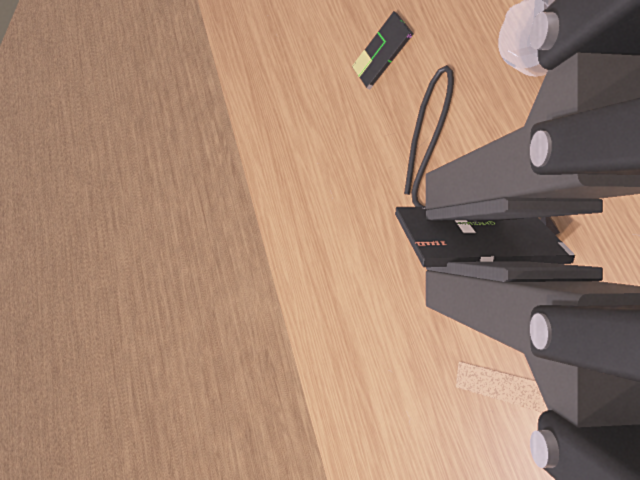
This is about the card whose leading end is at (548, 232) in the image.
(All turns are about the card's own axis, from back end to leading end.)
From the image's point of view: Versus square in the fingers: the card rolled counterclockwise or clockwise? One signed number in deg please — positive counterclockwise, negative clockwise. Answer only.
-28.2

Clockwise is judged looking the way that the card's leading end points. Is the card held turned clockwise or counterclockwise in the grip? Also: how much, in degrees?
28.2 degrees clockwise

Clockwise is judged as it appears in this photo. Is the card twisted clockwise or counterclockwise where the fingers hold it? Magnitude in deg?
28.2 degrees clockwise

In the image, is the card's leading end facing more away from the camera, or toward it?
Away
